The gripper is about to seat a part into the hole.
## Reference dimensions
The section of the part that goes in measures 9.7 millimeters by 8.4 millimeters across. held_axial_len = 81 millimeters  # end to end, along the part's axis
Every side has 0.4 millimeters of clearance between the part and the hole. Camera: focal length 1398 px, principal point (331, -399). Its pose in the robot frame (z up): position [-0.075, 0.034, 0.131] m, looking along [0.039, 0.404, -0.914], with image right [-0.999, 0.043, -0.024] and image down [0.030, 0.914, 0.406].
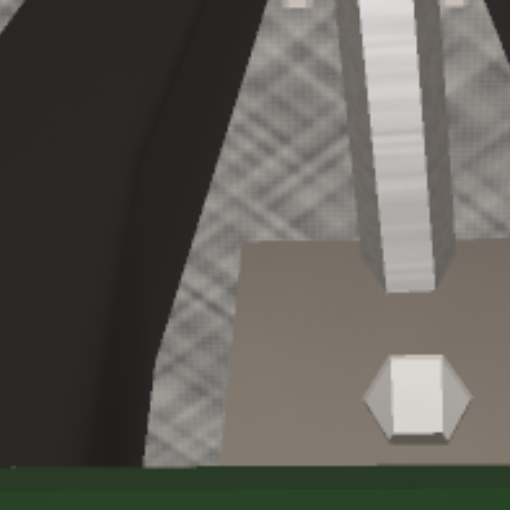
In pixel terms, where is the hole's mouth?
(417, 398)
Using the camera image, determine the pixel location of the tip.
(409, 260)
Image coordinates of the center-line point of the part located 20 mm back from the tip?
(396, 111)
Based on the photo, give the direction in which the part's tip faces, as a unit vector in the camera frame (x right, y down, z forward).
[0.08, 0.91, 0.40]
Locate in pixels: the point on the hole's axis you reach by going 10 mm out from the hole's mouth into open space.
(415, 329)
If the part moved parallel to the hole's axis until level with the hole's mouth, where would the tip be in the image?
(411, 341)
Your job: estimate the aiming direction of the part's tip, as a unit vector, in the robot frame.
[-0.04, 1.00, 0.00]
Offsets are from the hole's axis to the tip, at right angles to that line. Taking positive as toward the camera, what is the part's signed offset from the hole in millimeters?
-7 mm
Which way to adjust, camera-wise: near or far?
Near.
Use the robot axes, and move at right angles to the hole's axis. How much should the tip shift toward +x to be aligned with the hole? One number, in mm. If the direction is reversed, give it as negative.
0
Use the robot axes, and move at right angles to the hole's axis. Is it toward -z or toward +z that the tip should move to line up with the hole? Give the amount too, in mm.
7 mm +z
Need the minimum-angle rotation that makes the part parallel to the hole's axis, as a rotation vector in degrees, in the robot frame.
[0, 0, -2]
